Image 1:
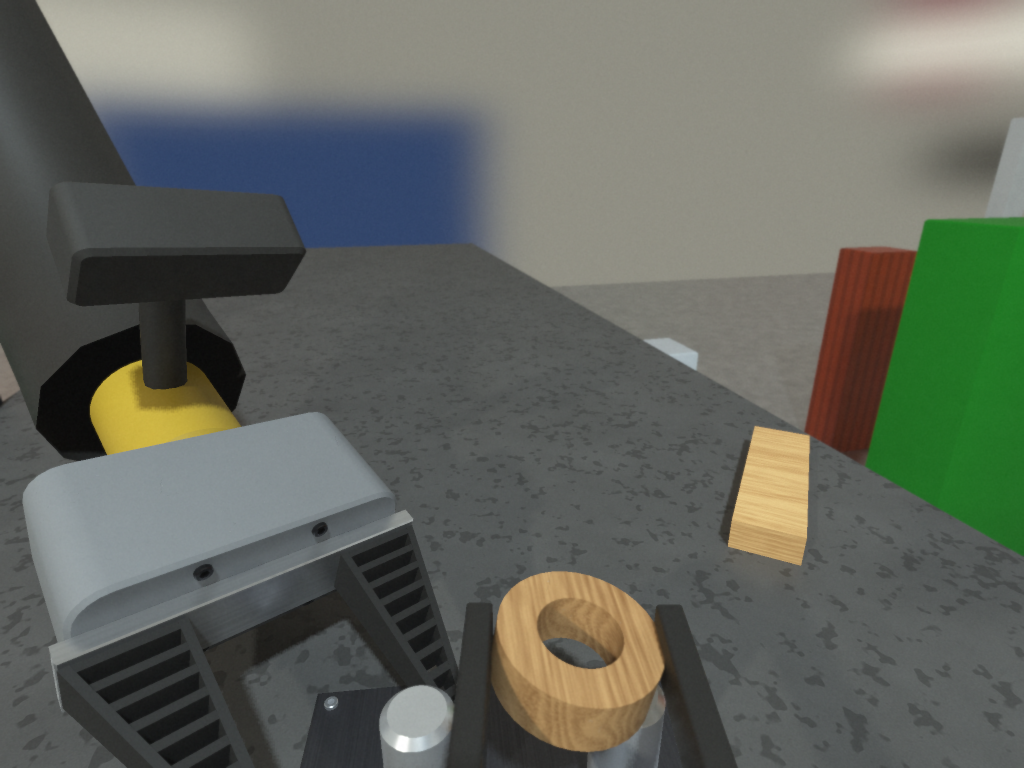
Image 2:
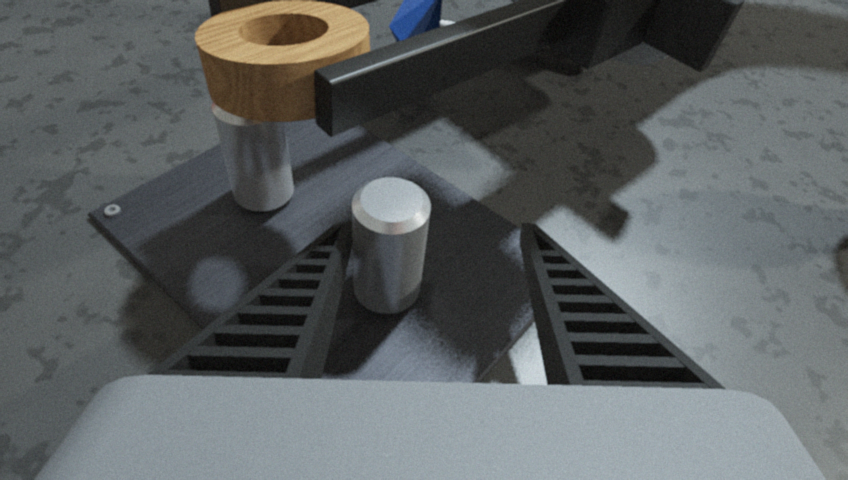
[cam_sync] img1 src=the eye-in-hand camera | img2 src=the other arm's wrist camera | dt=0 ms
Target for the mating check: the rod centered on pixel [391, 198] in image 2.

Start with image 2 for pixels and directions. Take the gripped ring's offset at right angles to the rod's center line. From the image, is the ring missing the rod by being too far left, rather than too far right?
Yes

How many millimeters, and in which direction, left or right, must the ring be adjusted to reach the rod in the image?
22.7 mm, right

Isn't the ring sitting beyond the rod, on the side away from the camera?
Yes

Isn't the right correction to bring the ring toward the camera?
Yes

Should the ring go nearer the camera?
Yes

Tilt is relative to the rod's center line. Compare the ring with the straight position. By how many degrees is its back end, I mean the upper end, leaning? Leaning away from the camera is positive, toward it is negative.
+9°

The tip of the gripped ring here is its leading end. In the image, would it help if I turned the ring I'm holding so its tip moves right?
No

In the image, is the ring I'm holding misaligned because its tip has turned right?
Yes
